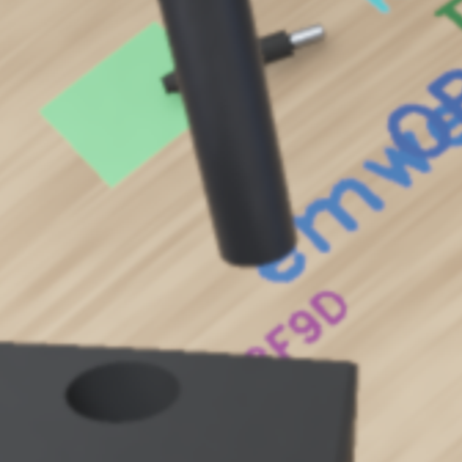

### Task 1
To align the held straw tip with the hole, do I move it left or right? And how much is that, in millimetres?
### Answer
14.4 mm left
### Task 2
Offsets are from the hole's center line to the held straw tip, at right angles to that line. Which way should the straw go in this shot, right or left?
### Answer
It should go left.
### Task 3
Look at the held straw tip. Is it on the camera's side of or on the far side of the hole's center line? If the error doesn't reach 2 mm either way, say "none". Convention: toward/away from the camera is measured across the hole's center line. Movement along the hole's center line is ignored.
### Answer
far side
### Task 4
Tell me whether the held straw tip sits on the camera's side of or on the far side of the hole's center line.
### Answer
far side
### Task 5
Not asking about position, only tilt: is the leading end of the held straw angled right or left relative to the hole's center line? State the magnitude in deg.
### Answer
11° right
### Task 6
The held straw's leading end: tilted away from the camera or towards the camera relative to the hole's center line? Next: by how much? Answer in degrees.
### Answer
7° away
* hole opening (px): (122, 391)
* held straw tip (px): (258, 245)
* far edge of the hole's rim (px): (124, 361)
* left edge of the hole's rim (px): (65, 393)
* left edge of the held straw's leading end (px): (218, 252)
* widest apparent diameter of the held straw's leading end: 81 px
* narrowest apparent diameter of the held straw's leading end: 42 px
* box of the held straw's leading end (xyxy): [218, 223, 298, 268]
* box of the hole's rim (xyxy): [65, 361, 180, 422]
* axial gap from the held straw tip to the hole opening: 8.0 mm
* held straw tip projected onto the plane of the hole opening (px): (258, 310)
